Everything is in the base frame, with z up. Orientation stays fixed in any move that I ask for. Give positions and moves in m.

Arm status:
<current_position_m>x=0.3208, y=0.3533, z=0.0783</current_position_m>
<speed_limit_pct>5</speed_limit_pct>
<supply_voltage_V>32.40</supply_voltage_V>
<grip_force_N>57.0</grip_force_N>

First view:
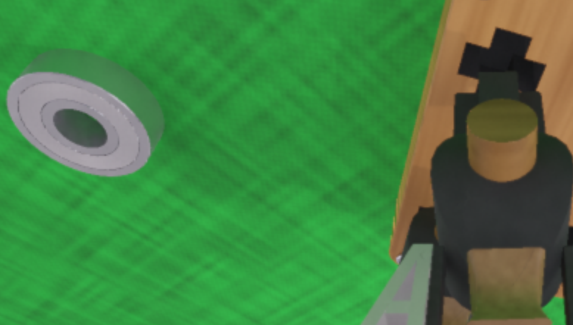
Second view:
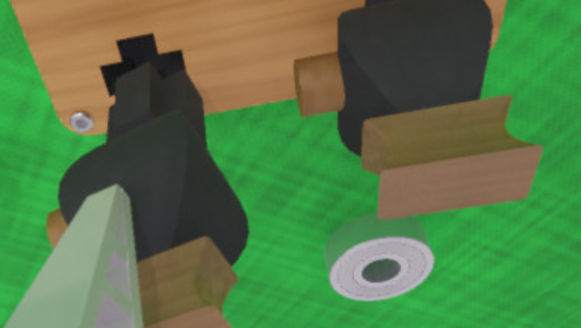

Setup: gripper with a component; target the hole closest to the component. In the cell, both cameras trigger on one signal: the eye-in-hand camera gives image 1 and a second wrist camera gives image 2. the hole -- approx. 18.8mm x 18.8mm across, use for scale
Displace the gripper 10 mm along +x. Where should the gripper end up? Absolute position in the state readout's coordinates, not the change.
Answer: x=0.3308, y=0.3533, z=0.0783
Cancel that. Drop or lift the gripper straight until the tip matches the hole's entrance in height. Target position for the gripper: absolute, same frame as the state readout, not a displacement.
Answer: x=0.3208, y=0.3533, z=0.0674
